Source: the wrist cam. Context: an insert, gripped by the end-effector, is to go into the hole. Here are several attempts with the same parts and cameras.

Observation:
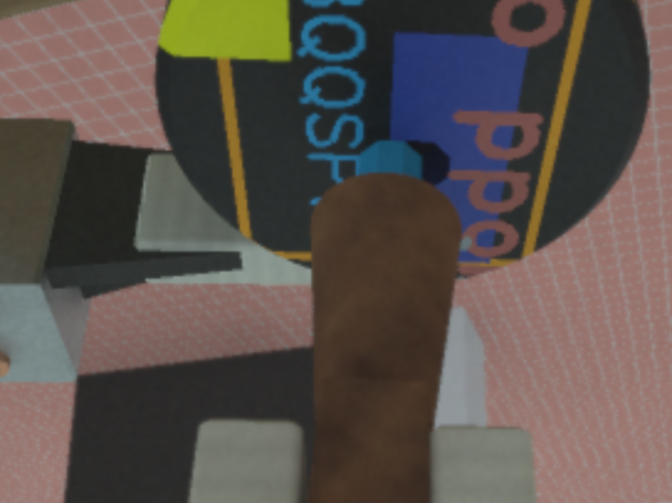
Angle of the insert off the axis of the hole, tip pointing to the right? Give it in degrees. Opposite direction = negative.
2
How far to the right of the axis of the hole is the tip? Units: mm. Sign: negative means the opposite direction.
-2.4
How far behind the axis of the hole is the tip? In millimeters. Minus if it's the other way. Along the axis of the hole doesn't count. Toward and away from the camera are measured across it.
-0.9
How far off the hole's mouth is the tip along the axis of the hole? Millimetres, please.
0.7 mm

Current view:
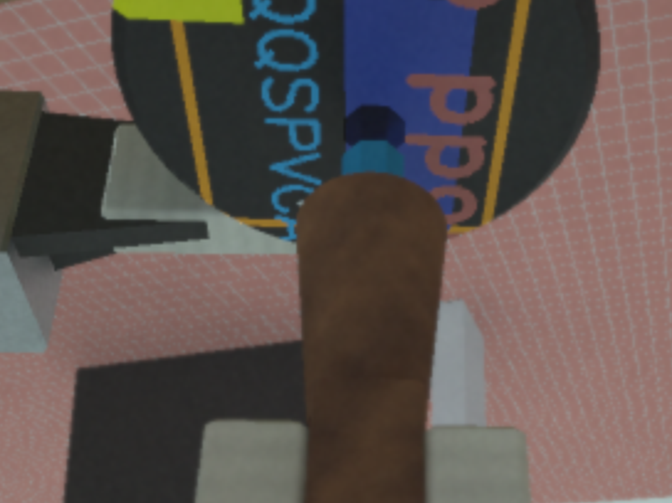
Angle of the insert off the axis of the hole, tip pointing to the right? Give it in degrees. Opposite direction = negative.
0
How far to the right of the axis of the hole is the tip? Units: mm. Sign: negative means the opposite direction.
0.0
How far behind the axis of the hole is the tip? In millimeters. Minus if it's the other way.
0.0
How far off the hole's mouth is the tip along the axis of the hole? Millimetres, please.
4.2 mm

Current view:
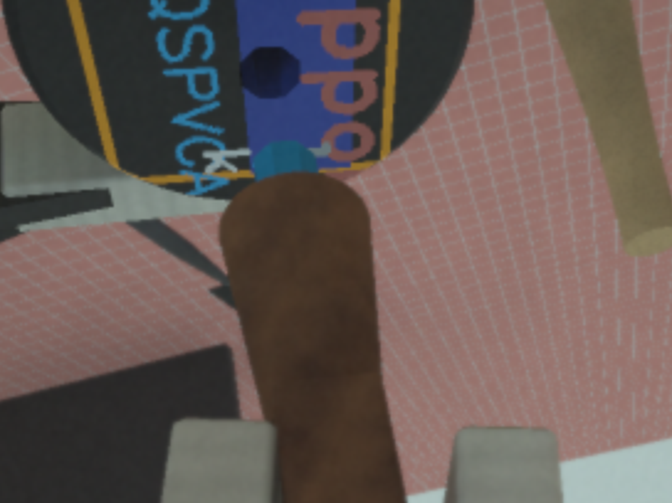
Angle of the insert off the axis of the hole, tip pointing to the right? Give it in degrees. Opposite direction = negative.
0
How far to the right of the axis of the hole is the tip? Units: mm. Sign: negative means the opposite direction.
0.0
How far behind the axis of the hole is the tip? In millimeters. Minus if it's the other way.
0.0
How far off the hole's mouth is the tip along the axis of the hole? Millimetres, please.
12.3 mm

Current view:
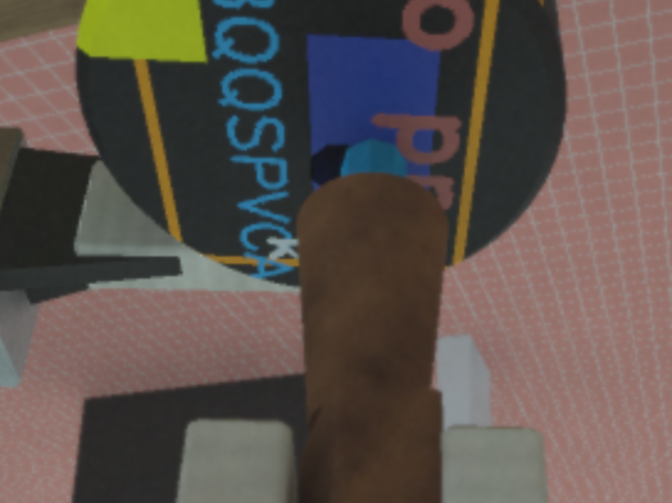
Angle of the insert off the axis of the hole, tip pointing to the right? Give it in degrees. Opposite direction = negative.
-1
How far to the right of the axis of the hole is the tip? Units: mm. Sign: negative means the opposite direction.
2.8
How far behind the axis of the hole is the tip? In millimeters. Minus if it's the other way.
-1.8
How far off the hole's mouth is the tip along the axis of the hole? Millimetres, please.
0.9 mm

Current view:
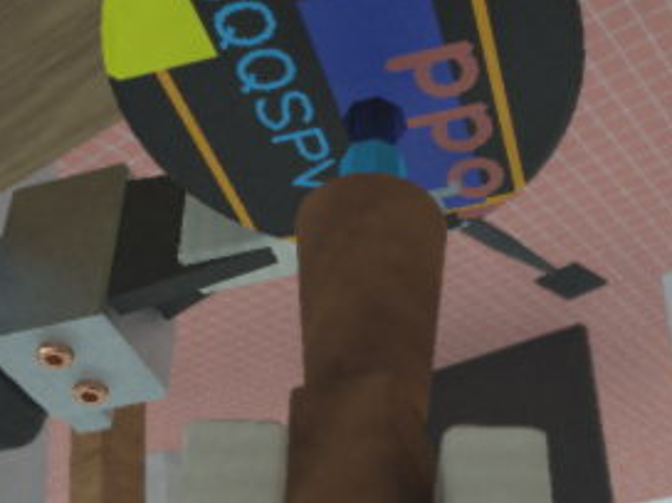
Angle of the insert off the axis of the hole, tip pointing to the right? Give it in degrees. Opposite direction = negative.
0
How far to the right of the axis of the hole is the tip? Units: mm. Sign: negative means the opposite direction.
0.0
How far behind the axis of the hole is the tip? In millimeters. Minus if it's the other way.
-0.1
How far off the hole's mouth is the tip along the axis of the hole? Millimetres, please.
5.2 mm

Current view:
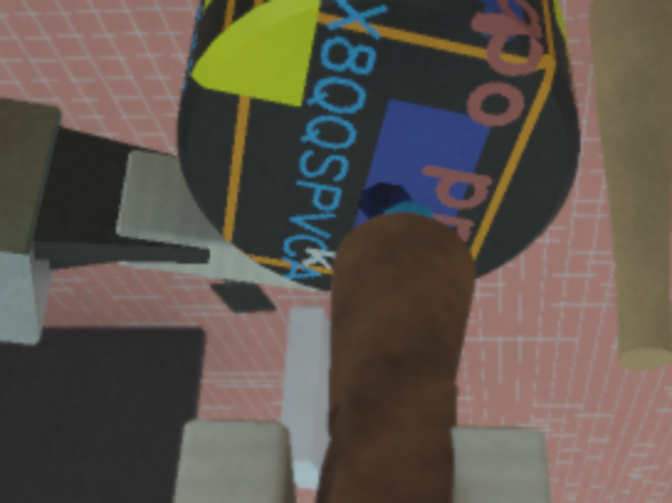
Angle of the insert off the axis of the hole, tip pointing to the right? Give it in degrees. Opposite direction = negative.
4
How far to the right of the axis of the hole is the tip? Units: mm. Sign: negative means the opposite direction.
2.4
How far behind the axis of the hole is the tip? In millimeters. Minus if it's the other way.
-8.5
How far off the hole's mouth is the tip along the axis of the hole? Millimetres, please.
12.0 mm

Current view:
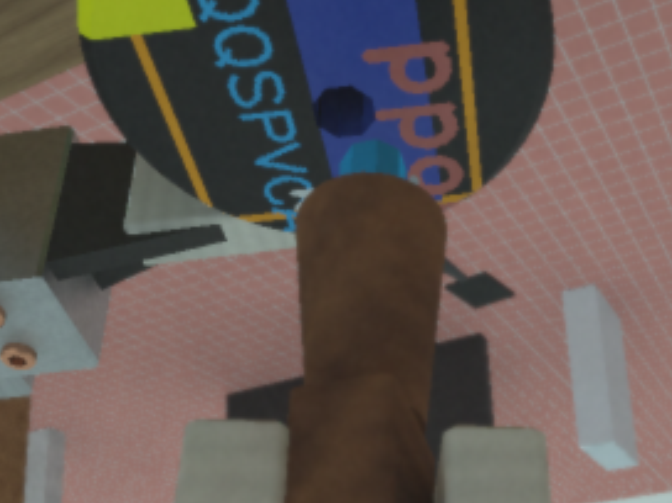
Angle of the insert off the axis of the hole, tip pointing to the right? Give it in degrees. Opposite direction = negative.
0
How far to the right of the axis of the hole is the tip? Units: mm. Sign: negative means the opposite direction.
2.8
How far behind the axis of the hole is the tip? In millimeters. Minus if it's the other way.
-0.7
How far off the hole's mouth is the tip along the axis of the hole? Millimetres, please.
7.3 mm

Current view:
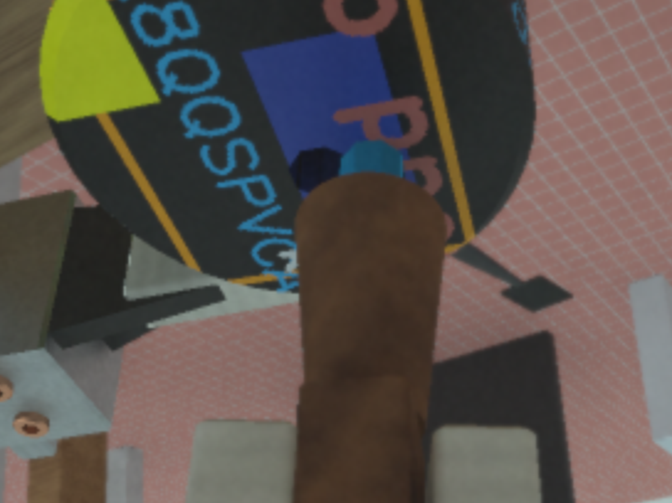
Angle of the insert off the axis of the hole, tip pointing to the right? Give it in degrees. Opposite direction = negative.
0
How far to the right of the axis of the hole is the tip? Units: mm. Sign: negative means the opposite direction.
4.4
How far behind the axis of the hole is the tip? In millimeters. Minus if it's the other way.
-1.6
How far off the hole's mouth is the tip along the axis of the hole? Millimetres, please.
0.2 mm
